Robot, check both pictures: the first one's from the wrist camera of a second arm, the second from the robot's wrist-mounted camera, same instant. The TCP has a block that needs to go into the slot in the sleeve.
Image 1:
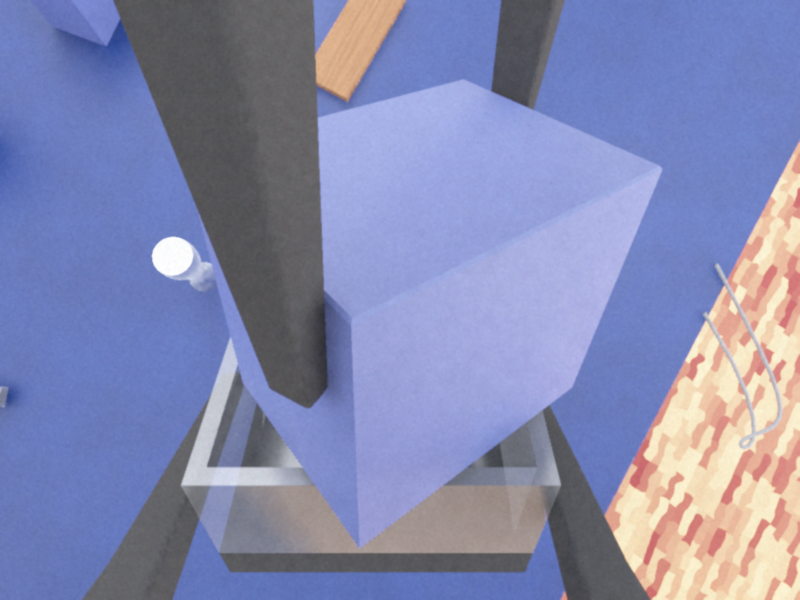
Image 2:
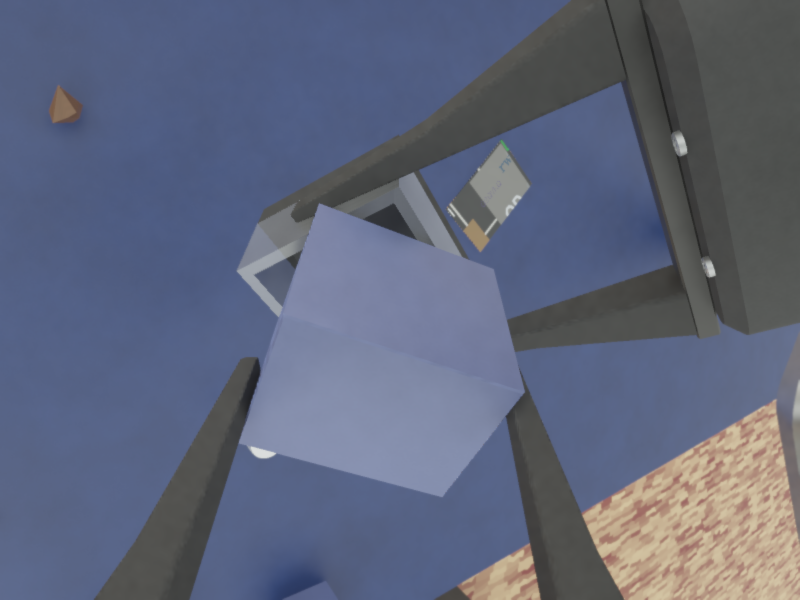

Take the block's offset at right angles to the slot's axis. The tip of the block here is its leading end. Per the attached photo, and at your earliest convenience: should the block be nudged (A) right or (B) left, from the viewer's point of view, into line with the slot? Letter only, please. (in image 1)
B
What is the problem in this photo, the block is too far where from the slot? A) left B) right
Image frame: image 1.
B
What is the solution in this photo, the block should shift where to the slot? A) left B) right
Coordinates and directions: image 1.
A
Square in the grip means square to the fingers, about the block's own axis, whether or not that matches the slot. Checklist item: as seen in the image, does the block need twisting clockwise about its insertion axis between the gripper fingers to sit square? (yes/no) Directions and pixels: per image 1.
No
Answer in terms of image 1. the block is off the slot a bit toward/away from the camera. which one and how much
toward, 6.6 mm
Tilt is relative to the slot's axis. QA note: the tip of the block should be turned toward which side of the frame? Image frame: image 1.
Right
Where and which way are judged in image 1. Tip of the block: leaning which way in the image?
Left
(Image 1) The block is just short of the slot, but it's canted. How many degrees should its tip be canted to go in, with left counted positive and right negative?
-2°
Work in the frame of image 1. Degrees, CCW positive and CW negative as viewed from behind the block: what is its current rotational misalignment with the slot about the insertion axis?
38°
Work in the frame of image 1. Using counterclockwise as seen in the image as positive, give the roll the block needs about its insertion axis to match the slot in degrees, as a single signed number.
-38
